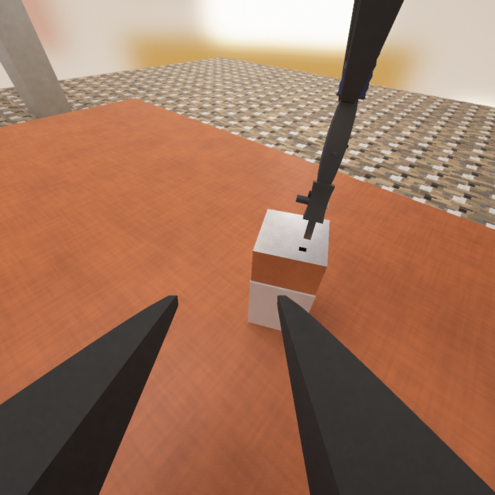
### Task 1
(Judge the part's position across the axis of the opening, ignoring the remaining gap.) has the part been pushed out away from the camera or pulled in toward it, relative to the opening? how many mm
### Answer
pulled in toward the camera, 2.3 mm
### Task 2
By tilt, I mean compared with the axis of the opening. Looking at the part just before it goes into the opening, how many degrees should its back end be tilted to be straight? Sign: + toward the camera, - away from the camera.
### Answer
+21°
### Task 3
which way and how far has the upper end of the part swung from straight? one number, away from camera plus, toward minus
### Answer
+21°
